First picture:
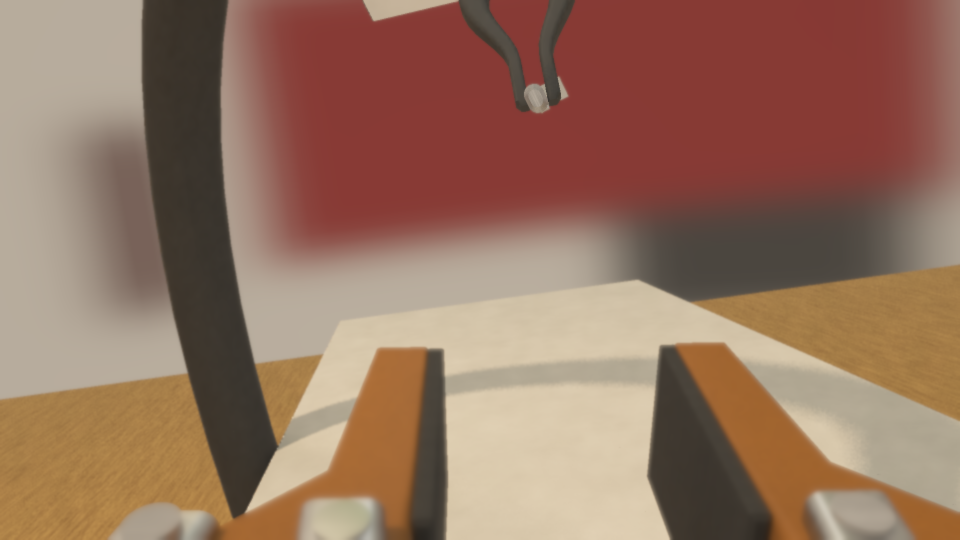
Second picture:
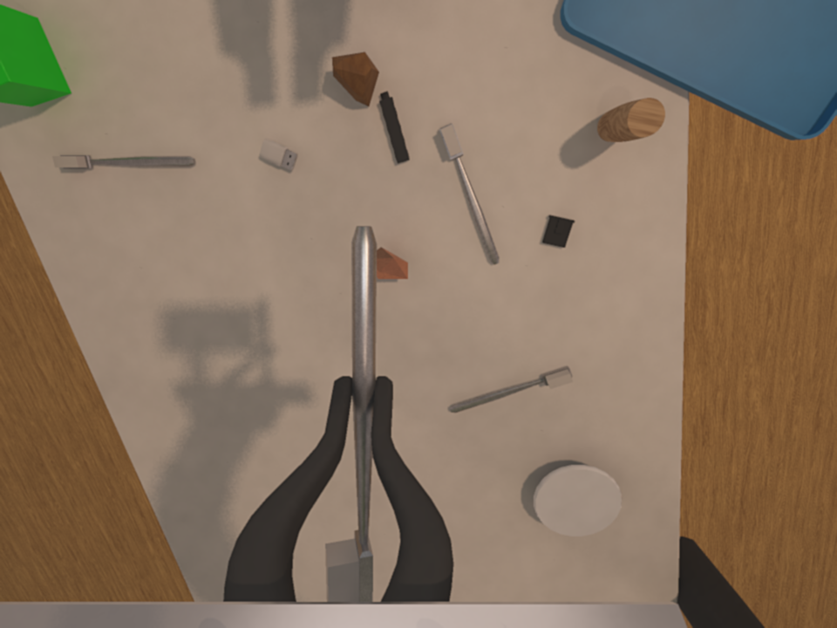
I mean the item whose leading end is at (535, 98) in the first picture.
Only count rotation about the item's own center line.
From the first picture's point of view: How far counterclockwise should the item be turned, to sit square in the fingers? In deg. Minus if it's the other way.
-16

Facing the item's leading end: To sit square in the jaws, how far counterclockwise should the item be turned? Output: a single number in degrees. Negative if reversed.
-16
